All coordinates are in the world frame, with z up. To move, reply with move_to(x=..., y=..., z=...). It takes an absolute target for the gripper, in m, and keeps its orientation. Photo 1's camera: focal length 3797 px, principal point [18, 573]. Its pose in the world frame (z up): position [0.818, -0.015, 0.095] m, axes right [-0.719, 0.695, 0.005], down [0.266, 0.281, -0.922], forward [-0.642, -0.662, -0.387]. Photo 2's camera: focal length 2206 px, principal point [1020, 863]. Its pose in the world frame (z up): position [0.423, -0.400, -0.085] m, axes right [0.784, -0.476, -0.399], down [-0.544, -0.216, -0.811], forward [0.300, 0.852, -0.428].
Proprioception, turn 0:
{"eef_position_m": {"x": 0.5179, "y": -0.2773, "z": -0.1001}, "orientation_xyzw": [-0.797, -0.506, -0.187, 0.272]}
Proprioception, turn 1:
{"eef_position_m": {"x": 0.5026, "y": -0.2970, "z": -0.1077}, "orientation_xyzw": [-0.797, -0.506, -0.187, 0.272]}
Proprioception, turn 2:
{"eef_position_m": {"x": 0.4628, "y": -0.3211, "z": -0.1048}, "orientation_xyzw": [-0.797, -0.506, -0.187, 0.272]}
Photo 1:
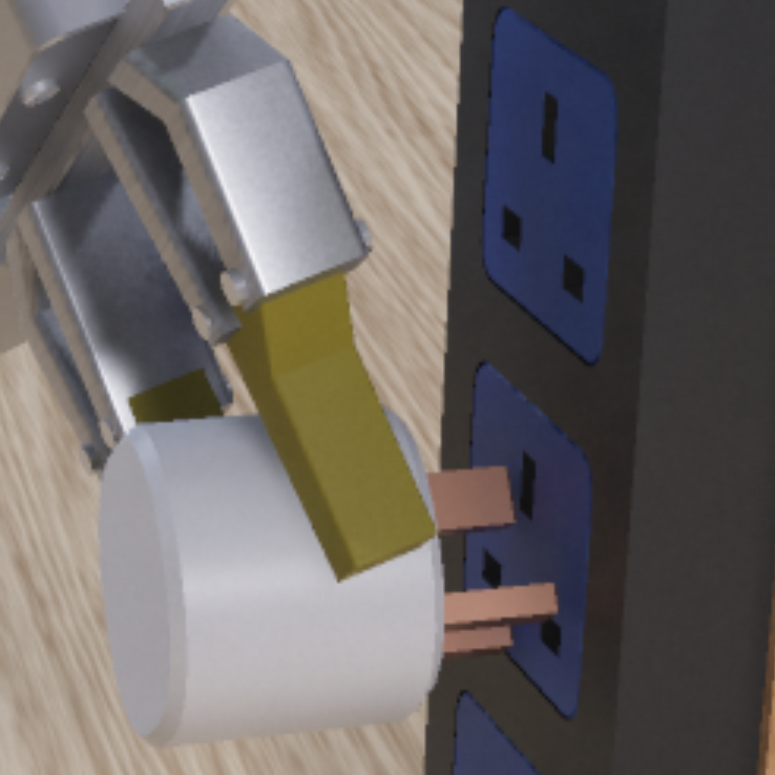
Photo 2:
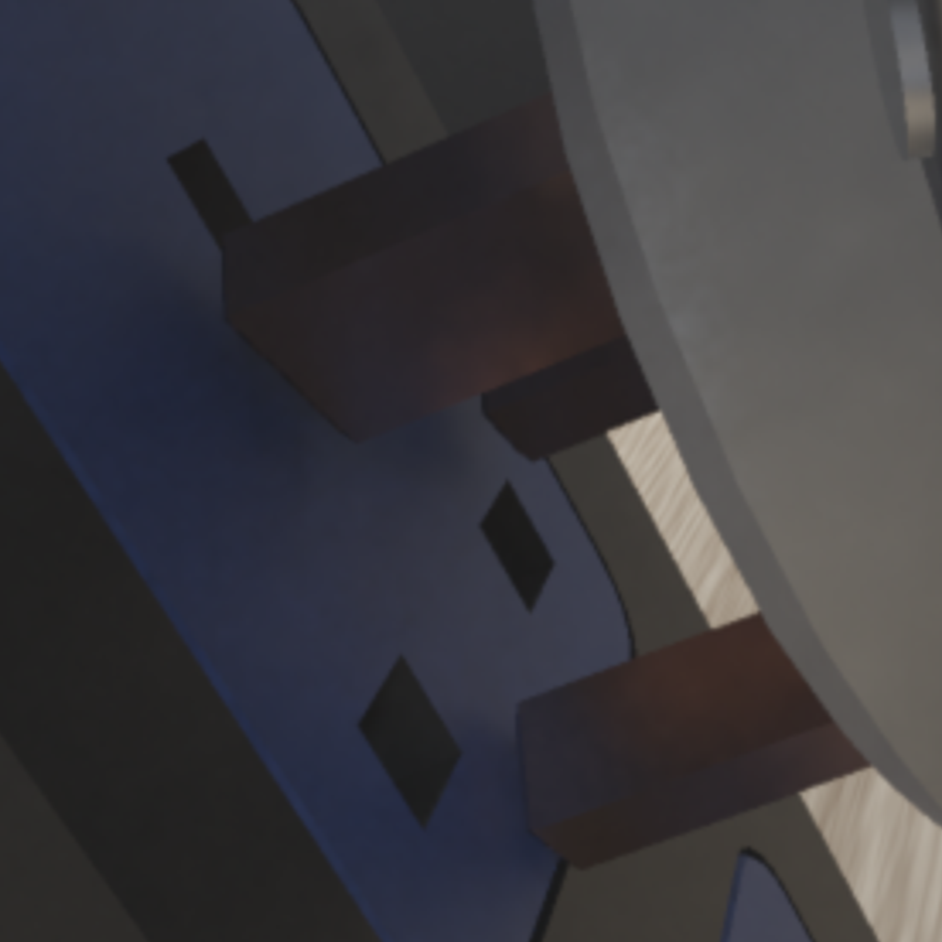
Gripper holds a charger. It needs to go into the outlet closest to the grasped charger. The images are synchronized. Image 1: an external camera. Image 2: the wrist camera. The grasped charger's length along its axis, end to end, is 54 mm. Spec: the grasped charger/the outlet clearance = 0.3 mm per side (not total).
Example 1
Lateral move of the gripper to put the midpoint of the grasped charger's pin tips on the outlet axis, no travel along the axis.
move_to(x=0.4627, y=-0.3212, z=-0.1030)
